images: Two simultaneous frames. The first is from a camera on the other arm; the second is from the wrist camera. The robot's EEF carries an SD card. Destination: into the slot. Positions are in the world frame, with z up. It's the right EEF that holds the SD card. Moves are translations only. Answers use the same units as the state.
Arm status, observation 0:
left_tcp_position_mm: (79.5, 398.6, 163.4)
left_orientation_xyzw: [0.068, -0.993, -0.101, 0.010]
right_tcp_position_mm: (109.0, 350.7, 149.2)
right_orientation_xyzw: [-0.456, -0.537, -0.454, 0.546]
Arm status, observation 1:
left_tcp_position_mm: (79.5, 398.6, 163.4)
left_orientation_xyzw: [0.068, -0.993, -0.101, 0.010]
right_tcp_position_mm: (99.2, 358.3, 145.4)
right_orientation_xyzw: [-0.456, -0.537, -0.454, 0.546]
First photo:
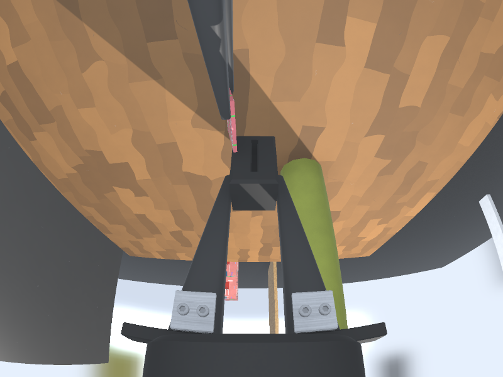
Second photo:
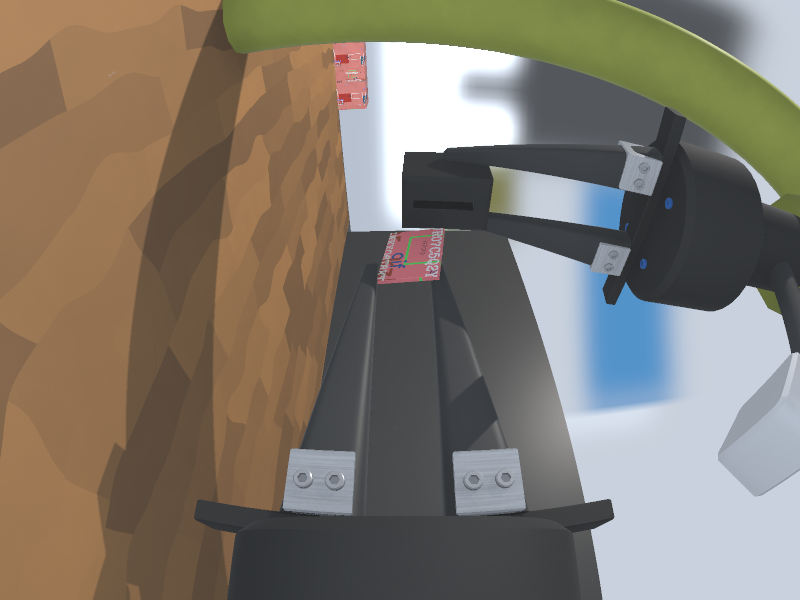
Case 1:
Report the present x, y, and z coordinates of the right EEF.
(99.2, 358.3, 145.4)
